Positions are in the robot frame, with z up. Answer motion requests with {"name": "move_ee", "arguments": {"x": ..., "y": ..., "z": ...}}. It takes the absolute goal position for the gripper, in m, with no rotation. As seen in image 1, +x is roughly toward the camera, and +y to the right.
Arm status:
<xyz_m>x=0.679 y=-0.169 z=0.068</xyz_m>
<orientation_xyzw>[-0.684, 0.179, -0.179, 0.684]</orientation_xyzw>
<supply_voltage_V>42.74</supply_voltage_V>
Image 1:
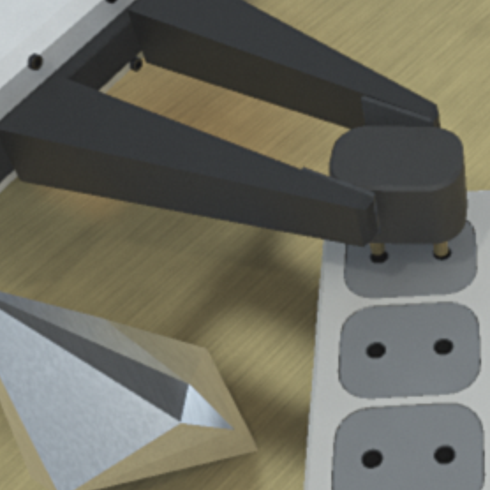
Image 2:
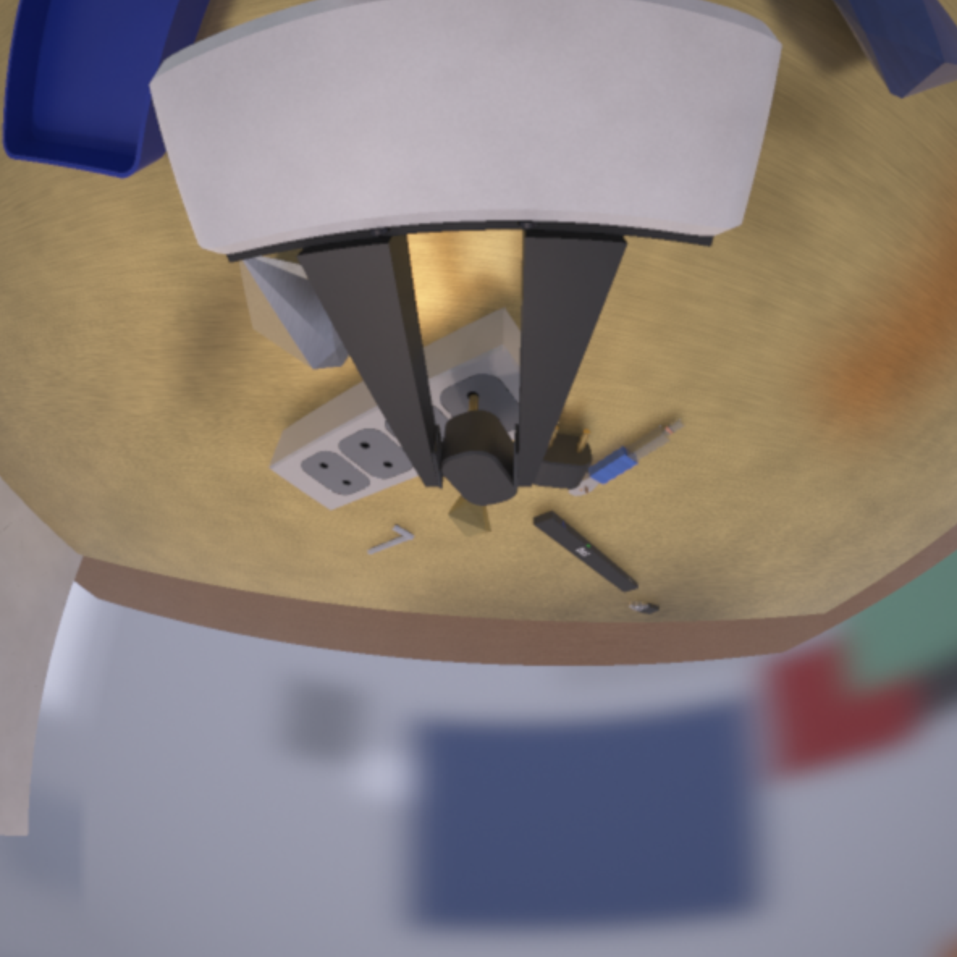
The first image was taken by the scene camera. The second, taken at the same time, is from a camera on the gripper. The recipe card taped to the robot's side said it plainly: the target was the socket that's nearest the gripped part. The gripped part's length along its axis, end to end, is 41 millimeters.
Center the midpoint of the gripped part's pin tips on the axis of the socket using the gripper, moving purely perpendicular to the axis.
{"name": "move_ee", "arguments": {"x": 0.679, "y": -0.169, "z": 0.068}}
